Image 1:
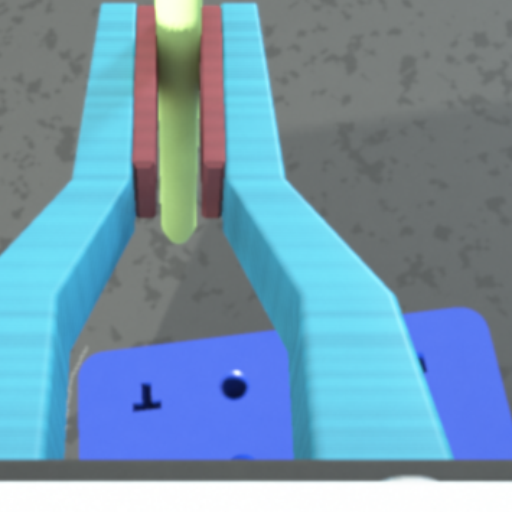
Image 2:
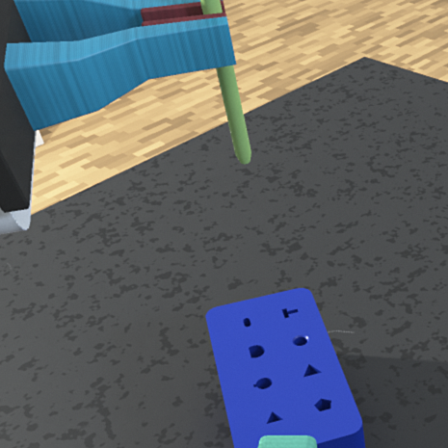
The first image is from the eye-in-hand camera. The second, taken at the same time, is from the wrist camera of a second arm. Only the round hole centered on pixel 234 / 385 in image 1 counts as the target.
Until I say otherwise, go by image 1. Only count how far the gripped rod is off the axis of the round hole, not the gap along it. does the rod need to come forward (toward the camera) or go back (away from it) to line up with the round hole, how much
back, 6.4 mm

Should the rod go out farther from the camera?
Yes

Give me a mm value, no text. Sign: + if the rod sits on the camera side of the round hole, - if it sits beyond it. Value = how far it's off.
6.4

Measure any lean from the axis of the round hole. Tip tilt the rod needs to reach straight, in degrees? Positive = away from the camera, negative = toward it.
-2°

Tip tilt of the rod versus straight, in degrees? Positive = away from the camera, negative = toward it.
+2°

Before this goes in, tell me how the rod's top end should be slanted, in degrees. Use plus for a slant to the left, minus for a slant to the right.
+8°

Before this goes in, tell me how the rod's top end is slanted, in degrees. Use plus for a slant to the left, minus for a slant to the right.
-8°

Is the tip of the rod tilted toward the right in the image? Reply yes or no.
no
